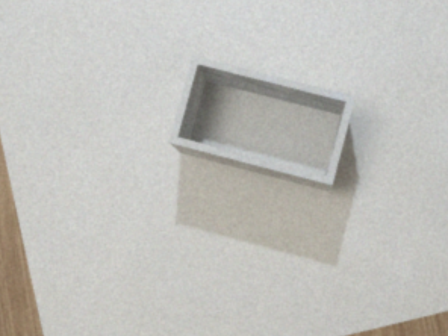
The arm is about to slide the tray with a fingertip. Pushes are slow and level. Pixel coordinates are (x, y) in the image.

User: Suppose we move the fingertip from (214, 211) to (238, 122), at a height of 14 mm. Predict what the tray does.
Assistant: It slides, and turns clockwise by about 25° (seen from above).

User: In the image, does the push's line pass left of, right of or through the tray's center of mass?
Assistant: Left of it

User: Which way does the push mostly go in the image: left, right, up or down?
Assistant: up
